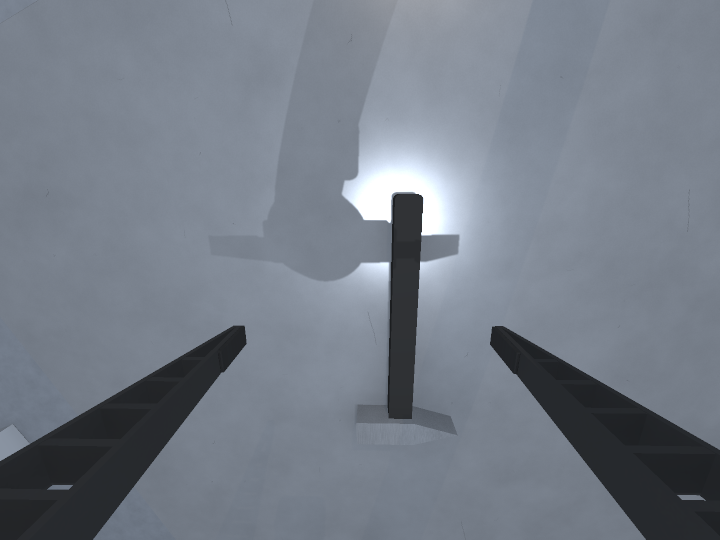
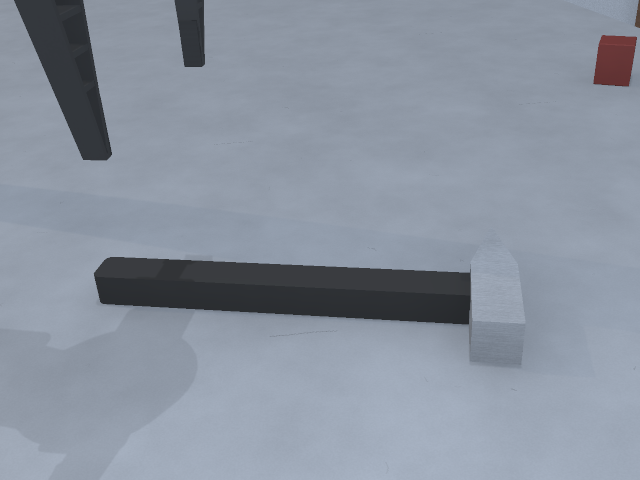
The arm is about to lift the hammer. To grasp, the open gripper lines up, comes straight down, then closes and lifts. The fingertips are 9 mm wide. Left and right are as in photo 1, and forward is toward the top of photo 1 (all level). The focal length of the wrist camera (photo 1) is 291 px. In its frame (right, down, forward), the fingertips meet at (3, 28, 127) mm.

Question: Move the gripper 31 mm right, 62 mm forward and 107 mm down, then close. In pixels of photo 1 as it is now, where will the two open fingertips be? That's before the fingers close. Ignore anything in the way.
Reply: (337, 189) and (483, 188)

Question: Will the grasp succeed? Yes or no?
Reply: No
